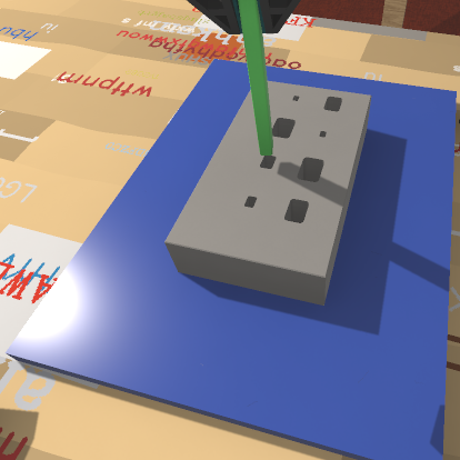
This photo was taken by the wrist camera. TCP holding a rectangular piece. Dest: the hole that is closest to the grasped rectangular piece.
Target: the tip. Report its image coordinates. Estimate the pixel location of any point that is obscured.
[266, 148]

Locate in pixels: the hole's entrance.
[268, 161]

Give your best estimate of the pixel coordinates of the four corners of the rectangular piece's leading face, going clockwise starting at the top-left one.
[261, 140], [273, 140], [272, 155], [259, 155]

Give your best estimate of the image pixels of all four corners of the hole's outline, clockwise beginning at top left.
[264, 154], [276, 156], [271, 169], [259, 167]

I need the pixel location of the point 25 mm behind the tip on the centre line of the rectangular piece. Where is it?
[261, 102]

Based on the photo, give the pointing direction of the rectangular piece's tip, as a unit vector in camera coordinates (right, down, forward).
[0.01, 0.52, 0.85]

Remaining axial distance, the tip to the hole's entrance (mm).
7.9 mm

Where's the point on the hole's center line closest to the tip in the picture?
[266, 147]

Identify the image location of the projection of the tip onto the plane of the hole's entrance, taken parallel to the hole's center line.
[268, 162]

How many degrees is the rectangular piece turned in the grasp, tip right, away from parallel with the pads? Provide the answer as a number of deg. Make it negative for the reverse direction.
-1

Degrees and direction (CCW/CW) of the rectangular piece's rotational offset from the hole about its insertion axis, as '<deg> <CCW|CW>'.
14 CCW

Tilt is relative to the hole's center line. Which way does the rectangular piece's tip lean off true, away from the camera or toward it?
Away

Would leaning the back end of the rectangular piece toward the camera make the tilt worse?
Yes
